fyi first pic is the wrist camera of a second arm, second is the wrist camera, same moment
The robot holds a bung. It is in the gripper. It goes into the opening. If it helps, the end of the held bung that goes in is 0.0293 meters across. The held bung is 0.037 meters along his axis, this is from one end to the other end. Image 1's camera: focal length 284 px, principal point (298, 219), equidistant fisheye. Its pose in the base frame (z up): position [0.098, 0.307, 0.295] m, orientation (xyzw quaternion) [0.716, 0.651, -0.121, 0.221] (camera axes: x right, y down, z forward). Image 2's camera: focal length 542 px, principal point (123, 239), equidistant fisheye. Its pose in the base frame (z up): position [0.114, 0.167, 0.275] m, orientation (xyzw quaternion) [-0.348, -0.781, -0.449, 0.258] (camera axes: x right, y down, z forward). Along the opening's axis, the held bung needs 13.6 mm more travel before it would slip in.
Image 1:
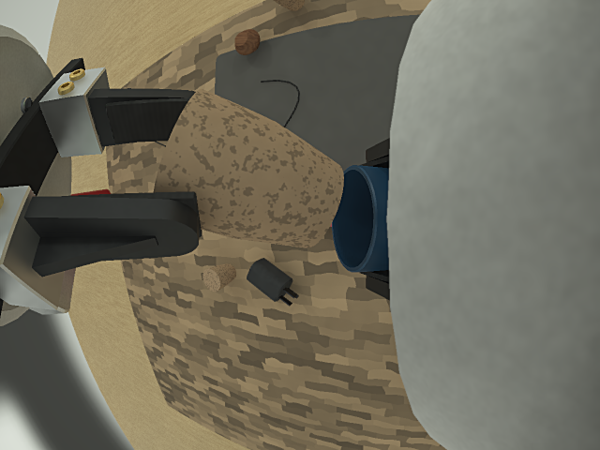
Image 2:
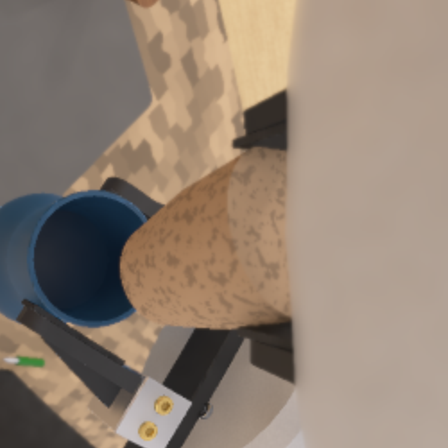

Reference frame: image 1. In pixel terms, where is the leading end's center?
(319, 205)

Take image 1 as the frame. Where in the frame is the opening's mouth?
(349, 218)

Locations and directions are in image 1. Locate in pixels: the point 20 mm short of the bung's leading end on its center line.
(245, 176)

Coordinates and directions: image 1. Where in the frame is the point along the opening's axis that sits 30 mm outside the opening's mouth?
(250, 217)

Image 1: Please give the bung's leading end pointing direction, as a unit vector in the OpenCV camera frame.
[0.90, 0.32, 0.30]

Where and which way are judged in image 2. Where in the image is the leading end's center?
(163, 274)

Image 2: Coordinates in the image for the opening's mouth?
(96, 258)

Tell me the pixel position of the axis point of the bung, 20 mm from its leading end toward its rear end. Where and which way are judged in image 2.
(225, 252)

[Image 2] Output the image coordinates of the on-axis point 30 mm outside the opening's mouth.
(142, 257)

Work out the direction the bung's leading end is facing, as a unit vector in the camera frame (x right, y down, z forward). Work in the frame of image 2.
[-0.54, 0.26, 0.80]

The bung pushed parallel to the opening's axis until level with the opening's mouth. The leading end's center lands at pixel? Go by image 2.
(141, 273)

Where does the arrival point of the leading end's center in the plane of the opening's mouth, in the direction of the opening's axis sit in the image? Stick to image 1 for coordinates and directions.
(367, 206)

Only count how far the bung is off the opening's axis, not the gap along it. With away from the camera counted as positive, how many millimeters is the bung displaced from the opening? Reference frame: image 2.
11.5 mm

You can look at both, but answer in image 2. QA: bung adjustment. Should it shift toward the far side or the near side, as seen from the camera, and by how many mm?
Near side, 11.5 mm

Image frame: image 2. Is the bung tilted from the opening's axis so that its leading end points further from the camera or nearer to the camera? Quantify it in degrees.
14° nearer

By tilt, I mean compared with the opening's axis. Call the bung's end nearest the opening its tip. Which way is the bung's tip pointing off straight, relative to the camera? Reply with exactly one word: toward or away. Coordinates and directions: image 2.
toward

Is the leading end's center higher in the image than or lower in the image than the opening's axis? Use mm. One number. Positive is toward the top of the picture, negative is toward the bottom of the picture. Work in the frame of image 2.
-3.4

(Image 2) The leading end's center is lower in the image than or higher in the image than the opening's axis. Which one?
lower

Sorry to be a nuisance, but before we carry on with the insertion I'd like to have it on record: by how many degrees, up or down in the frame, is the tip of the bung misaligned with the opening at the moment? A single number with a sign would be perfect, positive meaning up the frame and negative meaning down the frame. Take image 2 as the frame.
-13°

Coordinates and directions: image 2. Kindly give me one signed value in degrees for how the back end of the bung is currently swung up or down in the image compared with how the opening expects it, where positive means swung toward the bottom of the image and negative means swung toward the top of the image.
-13°
